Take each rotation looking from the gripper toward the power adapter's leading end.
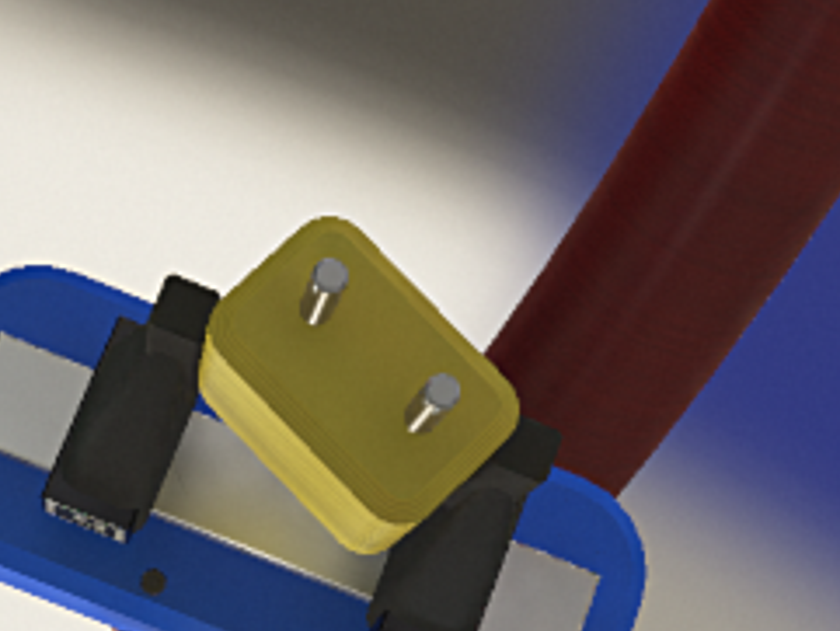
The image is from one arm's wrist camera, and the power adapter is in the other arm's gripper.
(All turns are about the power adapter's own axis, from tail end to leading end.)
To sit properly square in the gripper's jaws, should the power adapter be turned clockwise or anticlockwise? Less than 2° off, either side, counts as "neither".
clockwise
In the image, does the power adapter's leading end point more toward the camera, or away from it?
toward
